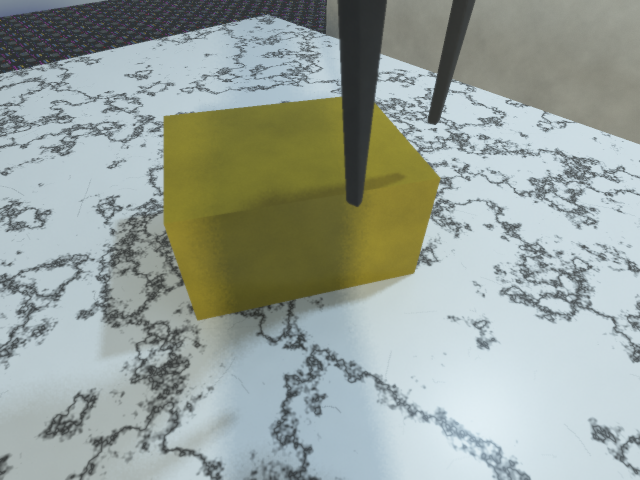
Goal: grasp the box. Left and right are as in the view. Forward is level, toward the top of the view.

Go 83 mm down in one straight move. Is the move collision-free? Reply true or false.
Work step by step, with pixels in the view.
Path of the gripper's tip: (398, 157) to (377, 278)
Height above the table: 105 mm to 22 mm
After 28 mm, a finger hits the box at (424, 171).
Answer: false
